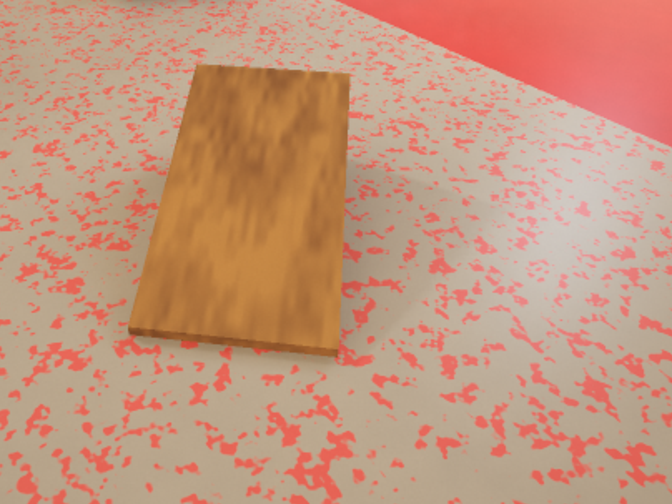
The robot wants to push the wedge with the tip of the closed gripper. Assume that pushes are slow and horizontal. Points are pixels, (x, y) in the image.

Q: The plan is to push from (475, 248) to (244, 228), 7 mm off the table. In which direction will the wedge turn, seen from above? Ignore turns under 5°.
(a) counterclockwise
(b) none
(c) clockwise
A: c
